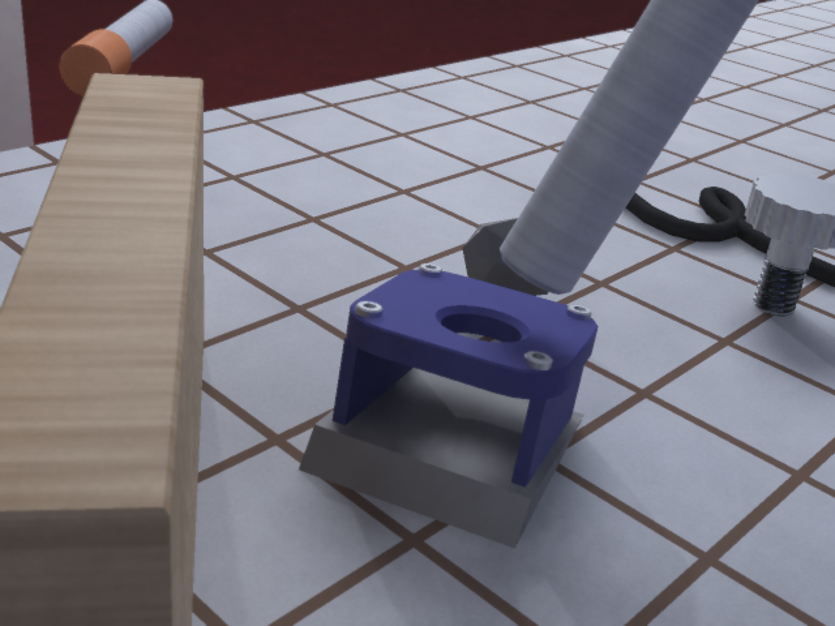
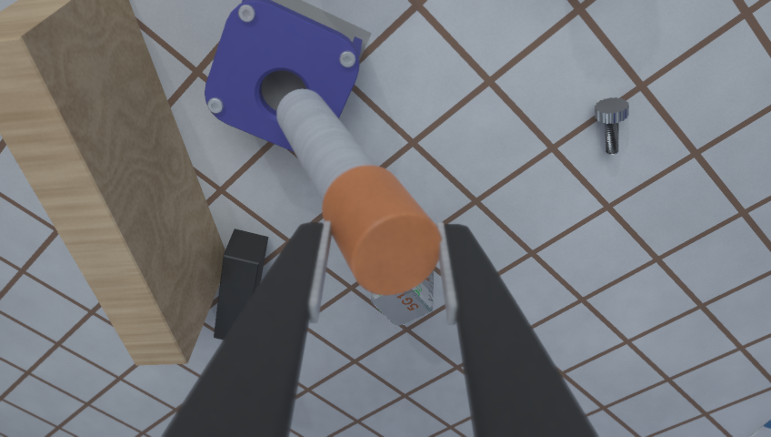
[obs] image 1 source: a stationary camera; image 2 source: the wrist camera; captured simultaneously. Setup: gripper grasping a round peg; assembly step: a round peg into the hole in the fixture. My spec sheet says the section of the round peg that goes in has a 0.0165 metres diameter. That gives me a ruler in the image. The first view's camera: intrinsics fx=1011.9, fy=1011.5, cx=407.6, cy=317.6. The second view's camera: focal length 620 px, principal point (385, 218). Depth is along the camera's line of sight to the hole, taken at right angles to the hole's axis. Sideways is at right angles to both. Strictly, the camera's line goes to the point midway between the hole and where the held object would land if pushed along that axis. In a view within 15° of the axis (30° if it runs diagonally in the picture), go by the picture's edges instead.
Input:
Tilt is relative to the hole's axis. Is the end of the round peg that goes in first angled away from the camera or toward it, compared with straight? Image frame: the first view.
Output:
toward
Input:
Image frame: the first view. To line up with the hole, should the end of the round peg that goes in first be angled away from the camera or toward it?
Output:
away
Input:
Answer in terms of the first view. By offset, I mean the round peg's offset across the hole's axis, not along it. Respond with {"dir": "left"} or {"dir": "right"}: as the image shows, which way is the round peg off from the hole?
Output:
{"dir": "right"}
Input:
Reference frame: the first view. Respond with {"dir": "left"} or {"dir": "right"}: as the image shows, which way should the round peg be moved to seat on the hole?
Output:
{"dir": "left"}
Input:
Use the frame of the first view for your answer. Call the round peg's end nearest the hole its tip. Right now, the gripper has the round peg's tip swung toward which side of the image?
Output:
Left
